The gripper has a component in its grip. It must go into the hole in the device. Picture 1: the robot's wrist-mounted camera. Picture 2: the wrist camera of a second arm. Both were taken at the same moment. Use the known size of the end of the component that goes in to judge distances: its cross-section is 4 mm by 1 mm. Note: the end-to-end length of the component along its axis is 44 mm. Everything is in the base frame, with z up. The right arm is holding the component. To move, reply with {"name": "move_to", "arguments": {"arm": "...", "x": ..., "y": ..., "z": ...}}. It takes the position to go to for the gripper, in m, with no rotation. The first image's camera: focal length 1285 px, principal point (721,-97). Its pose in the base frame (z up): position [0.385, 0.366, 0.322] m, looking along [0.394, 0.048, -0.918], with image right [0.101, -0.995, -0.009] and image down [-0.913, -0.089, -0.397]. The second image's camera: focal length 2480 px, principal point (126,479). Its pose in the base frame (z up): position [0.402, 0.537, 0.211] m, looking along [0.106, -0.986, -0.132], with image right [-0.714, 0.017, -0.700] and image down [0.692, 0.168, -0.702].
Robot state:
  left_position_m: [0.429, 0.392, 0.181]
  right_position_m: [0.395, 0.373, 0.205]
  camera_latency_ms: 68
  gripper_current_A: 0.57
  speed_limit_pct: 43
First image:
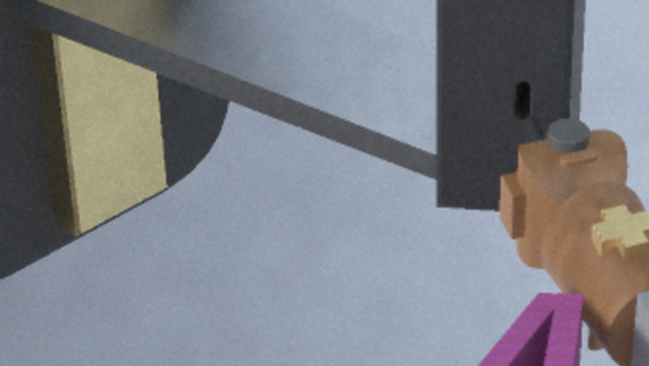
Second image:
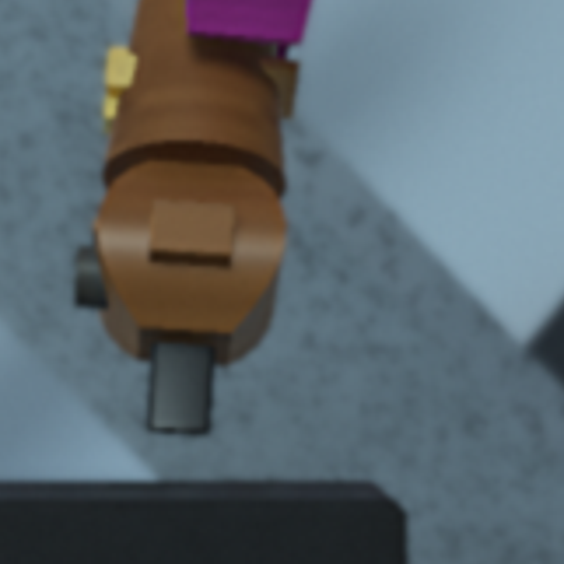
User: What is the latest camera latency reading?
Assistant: 68 ms
